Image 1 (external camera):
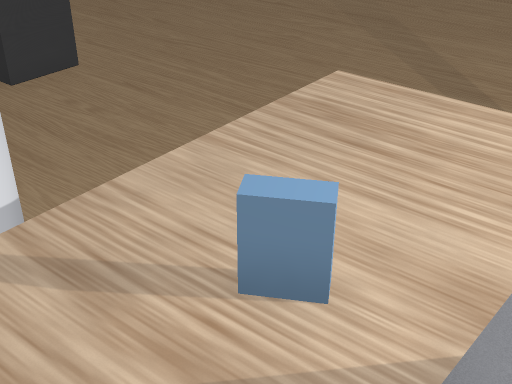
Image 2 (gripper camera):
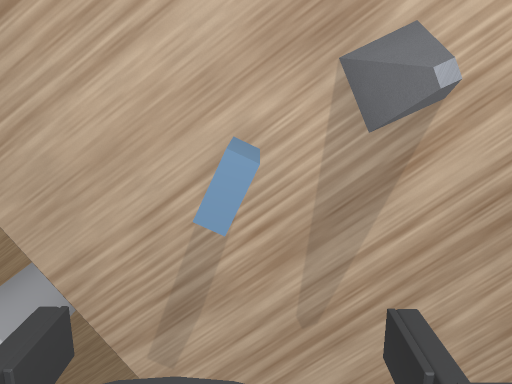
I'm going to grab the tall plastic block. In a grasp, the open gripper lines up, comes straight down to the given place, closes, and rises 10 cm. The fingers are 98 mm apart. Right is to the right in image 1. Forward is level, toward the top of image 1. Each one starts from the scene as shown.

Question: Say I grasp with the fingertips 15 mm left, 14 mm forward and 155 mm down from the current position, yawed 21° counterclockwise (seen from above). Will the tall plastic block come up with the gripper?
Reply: No.

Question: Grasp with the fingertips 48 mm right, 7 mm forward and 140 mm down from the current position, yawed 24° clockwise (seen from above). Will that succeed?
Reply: No.

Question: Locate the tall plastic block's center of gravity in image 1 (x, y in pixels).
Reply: [286, 239]

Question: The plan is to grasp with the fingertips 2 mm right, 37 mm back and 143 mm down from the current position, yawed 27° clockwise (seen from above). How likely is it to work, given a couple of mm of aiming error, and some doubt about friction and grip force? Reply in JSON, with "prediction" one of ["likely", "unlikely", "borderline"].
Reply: {"prediction": "unlikely"}

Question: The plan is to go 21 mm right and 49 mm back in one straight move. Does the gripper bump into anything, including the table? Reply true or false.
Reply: false

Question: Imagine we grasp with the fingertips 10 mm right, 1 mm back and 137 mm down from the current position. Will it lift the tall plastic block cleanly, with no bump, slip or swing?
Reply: Yes

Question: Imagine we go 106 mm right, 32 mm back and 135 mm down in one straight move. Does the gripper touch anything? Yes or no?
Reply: Yes

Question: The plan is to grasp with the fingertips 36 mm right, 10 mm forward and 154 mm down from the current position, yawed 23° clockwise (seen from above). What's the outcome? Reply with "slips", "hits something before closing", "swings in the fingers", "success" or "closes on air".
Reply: success

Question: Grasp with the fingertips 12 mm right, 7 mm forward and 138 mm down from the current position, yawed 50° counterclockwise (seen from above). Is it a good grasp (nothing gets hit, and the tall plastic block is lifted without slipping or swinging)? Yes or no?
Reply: Yes

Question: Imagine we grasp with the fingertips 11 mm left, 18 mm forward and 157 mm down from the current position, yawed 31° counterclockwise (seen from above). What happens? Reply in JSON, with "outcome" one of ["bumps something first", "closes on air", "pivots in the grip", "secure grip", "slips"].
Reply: {"outcome": "slips"}
